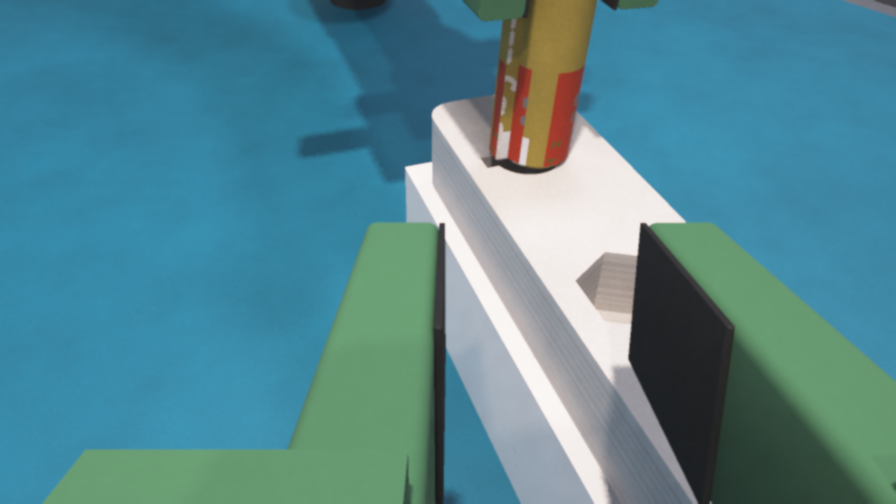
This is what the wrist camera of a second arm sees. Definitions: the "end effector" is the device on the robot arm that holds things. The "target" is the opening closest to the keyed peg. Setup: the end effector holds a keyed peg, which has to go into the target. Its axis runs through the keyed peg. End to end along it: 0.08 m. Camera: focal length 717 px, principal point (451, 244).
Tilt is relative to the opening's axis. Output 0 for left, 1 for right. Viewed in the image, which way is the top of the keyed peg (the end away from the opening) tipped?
1

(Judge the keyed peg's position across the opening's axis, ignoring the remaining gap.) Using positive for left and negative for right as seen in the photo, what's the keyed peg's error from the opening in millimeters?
-1.9 mm

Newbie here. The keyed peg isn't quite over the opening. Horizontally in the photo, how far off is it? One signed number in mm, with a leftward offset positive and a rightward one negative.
-1.9 mm
